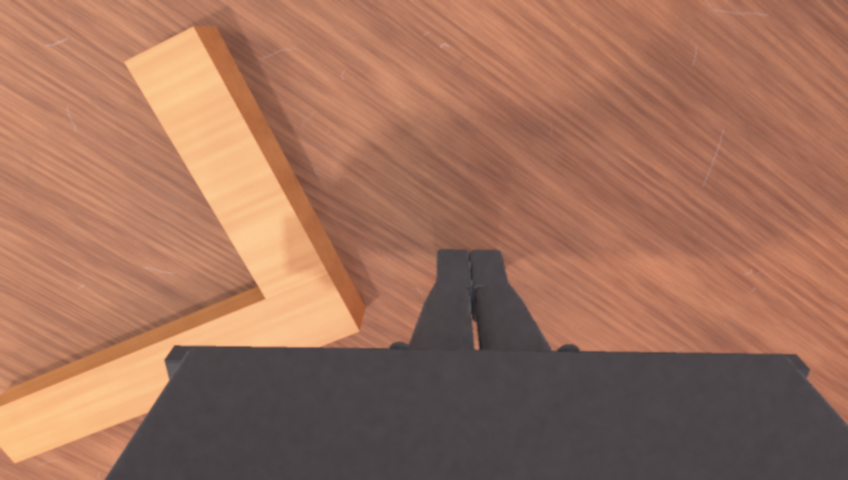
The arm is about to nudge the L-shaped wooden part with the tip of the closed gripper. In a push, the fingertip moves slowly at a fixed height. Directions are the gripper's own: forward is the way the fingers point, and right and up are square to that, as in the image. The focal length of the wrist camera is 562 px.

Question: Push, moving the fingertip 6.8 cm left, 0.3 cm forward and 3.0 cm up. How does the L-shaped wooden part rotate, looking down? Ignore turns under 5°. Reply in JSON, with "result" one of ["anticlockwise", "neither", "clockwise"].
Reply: {"result": "anticlockwise"}
